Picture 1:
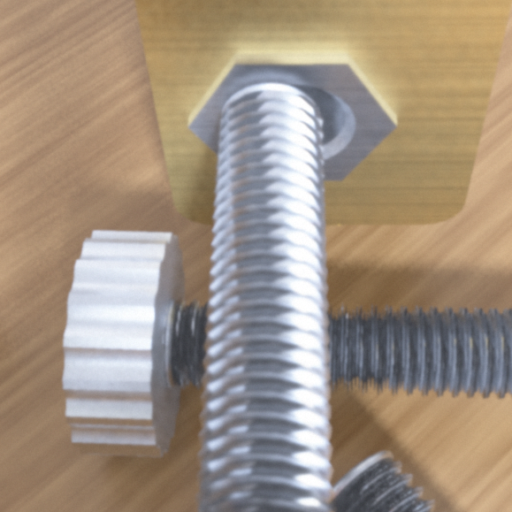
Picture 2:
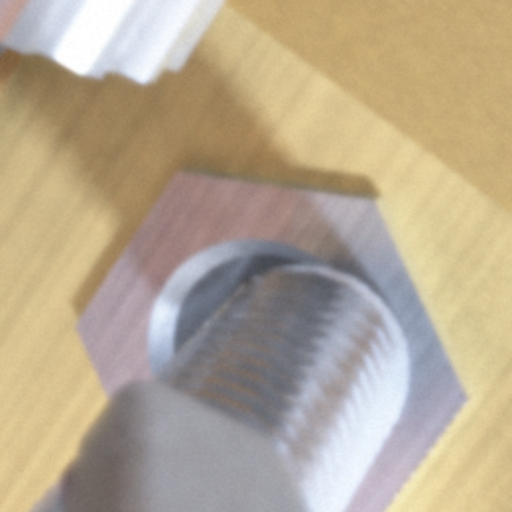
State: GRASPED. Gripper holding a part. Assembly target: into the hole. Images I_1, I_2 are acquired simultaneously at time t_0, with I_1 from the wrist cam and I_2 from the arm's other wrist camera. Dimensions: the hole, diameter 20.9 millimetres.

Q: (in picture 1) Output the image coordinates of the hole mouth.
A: [292, 126]
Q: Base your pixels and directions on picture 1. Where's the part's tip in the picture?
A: [271, 118]
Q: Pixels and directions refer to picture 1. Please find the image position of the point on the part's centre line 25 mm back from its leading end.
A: [269, 218]
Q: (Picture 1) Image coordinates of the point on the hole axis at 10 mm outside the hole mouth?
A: [292, 167]
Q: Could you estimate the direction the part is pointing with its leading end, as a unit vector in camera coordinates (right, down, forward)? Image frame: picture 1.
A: [0.00, -0.77, 0.64]
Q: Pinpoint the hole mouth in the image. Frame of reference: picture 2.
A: [263, 361]
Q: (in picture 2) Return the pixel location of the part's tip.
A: [312, 357]
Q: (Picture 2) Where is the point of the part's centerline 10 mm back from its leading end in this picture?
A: [286, 391]
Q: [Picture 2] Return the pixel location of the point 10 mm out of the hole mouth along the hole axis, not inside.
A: [228, 388]
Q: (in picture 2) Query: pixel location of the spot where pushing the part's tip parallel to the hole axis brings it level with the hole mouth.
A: [315, 354]
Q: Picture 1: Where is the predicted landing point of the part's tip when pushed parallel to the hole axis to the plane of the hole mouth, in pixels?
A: [271, 114]
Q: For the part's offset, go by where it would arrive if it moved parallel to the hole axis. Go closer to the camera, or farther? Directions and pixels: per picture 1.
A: Farther.
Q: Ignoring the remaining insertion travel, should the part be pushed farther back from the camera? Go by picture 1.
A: Yes.
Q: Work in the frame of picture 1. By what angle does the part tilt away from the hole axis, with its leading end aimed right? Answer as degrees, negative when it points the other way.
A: -0.2
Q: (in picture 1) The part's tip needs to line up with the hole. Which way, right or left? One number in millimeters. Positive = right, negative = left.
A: 4.1
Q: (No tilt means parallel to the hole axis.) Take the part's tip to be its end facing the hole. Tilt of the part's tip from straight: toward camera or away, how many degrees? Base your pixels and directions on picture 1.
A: Away, 5.0°
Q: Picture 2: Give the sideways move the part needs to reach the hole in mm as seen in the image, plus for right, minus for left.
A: -5.4 mm
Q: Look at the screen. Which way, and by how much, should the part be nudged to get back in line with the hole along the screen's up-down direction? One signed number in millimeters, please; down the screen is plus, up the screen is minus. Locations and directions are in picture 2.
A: +1.4 mm
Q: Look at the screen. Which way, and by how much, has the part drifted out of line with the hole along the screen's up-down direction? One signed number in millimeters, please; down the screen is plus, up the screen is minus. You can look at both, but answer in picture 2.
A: -1.4 mm
